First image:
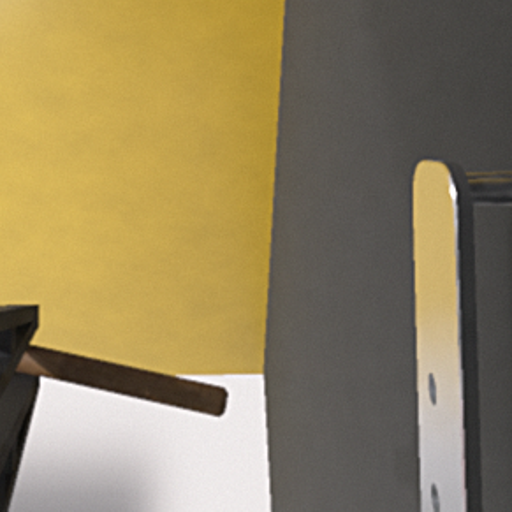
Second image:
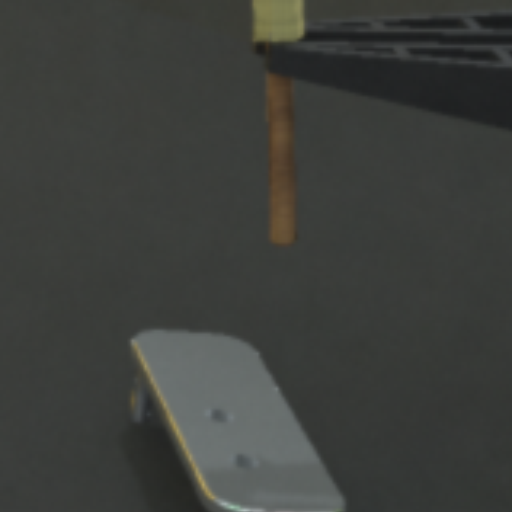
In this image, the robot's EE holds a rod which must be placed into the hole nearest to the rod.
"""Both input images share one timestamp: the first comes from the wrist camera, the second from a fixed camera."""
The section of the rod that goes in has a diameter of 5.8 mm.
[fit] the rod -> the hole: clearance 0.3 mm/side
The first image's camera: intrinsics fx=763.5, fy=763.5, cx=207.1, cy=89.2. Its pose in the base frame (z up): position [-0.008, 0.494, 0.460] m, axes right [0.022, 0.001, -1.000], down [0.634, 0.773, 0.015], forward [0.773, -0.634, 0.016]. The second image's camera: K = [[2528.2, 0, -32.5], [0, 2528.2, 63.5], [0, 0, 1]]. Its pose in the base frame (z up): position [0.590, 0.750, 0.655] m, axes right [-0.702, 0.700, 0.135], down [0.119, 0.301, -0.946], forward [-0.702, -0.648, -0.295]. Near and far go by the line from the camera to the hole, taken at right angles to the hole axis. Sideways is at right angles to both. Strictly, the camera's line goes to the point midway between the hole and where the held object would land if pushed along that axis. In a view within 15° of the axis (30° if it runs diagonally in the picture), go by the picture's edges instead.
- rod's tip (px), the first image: x=226, y=403
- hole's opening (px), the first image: x=432, y=388
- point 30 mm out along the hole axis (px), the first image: x=287, y=390
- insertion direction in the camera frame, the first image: [1.00, -0.02, -0.02]
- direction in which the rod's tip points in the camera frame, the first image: [0.97, 0.15, -0.18]
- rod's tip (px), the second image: x=284, y=244
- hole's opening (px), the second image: x=219, y=415
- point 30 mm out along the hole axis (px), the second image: x=241, y=294
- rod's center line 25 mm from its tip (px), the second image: x=281, y=134
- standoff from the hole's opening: 42.8 mm
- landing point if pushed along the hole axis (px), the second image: x=251, y=417
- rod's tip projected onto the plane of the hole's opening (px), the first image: x=443, y=401
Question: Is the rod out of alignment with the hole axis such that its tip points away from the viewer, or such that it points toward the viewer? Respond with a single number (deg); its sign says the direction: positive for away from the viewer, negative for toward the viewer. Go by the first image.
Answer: -5
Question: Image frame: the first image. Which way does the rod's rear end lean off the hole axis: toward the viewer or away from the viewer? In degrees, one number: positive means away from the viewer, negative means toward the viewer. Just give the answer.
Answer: +5
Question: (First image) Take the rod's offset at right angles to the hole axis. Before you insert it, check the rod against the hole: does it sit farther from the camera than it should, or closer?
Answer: Closer
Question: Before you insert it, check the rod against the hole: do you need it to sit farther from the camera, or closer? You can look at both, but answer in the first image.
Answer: Farther
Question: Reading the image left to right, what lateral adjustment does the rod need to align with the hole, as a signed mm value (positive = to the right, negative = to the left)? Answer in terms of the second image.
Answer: -7.3 mm
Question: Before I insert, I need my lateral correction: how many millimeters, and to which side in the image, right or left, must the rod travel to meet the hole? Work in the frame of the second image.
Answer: 7.3 mm, left
